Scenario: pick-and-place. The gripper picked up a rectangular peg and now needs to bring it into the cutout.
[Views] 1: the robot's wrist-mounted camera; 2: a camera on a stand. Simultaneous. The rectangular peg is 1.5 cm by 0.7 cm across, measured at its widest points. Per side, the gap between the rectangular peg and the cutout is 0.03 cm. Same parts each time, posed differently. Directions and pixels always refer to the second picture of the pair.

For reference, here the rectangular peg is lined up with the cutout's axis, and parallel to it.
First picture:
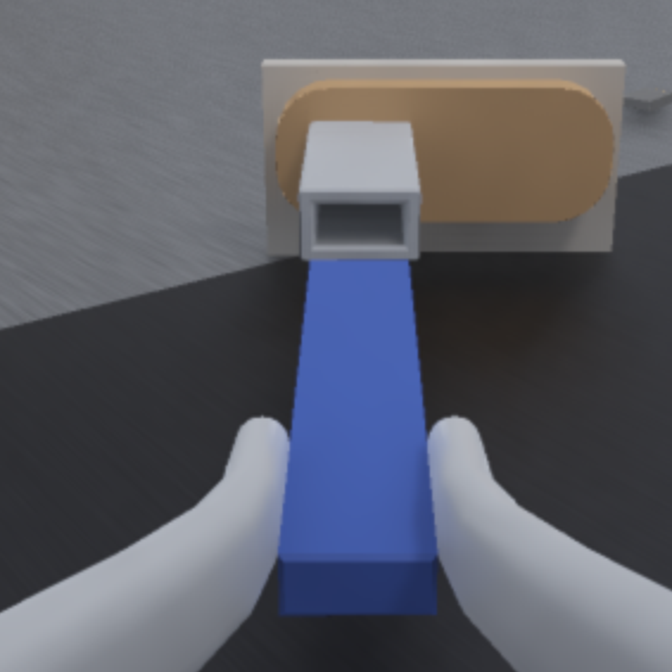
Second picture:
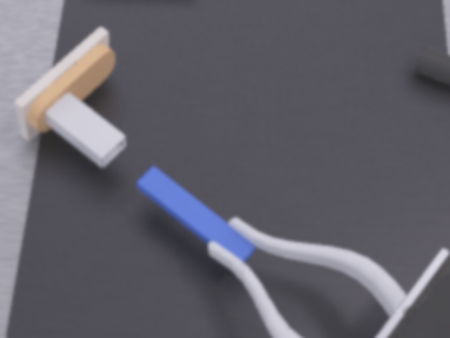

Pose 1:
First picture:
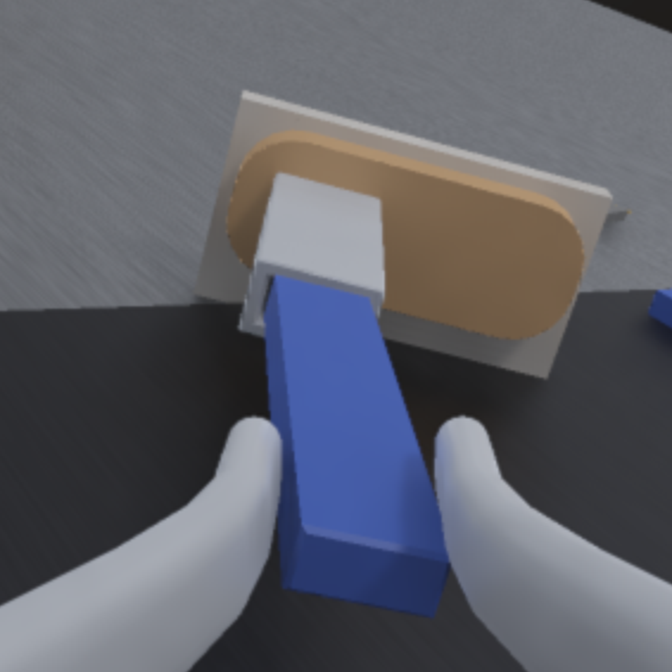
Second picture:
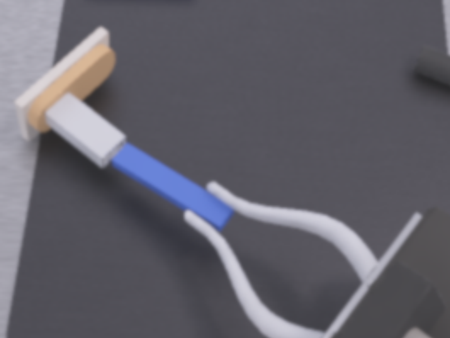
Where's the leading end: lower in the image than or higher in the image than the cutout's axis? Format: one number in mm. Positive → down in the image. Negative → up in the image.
-1

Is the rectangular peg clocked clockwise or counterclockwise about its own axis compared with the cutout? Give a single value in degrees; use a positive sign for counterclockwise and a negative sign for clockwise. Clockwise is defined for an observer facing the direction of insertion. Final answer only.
-1

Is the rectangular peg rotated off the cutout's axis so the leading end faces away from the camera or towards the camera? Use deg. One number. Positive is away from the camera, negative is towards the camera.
3

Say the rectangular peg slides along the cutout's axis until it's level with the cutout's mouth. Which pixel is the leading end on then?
[114, 149]

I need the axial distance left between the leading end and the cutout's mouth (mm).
4

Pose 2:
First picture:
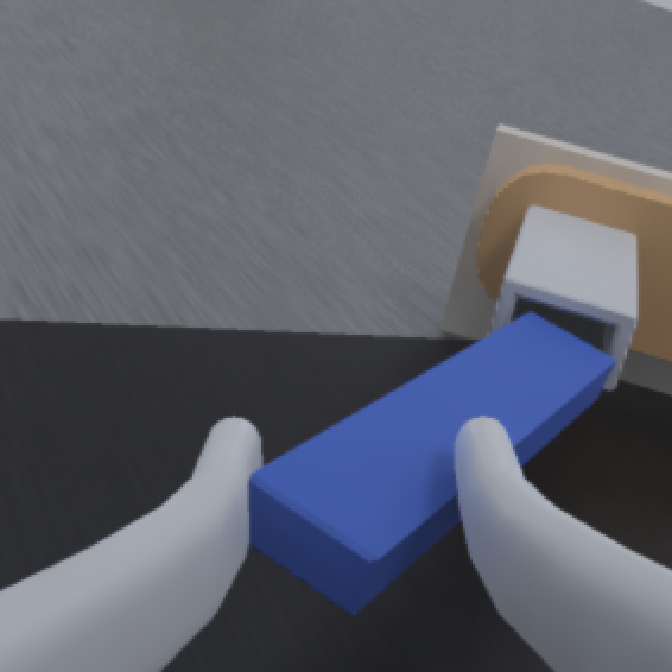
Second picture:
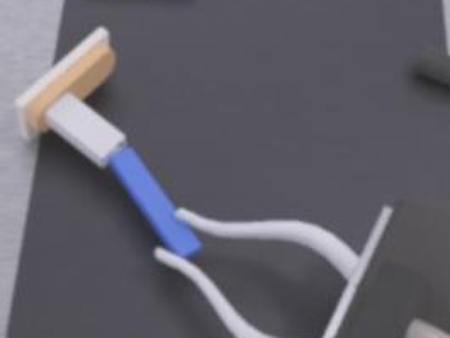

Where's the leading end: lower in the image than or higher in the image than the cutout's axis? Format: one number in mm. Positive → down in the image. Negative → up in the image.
-1

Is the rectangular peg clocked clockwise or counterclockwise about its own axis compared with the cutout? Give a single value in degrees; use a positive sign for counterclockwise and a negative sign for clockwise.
-8

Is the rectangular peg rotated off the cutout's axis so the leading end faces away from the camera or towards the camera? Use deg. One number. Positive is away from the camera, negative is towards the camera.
7

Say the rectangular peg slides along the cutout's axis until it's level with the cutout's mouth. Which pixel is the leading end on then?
[115, 151]

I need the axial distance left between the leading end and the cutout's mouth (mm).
3

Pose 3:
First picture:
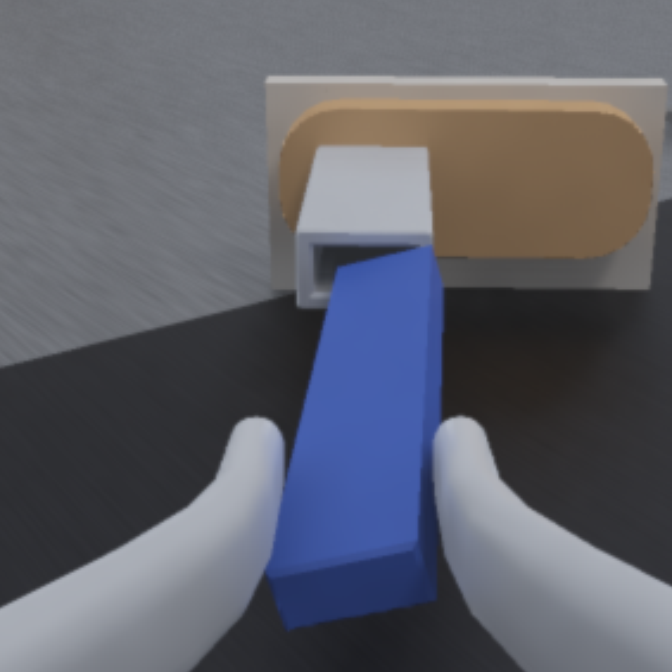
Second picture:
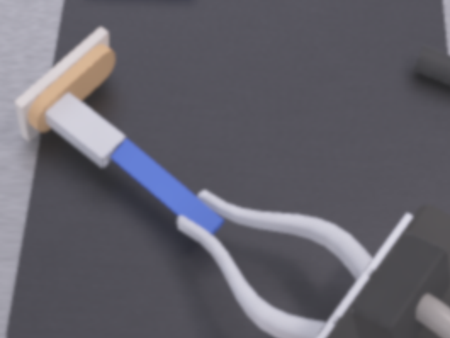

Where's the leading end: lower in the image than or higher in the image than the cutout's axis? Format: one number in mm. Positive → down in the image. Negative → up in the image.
-4

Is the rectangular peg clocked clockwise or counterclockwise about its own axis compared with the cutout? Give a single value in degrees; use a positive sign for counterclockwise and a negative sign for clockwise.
16

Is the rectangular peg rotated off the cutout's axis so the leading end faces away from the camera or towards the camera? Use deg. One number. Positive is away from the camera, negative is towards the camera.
0

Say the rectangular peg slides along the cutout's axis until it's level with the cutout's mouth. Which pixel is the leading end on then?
[118, 148]

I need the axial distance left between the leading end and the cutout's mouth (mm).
0

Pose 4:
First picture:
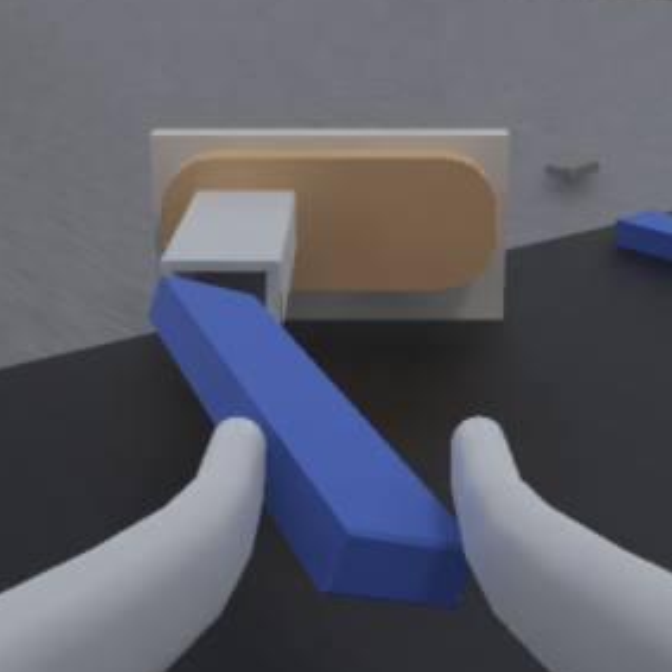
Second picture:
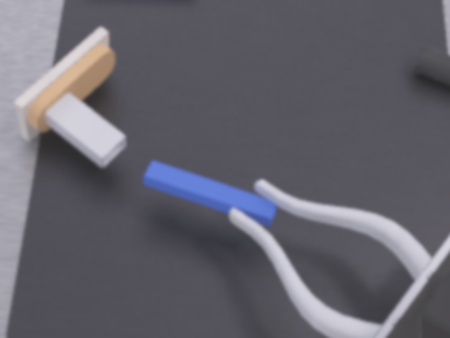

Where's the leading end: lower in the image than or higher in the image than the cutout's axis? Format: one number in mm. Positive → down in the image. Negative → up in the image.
-3

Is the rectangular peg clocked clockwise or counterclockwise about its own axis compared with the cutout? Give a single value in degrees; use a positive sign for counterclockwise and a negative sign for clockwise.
-20

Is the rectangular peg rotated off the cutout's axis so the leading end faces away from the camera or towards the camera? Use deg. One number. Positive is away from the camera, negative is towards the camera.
-8

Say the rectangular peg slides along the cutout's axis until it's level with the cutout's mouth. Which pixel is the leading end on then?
[113, 146]

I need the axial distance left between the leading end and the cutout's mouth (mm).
27
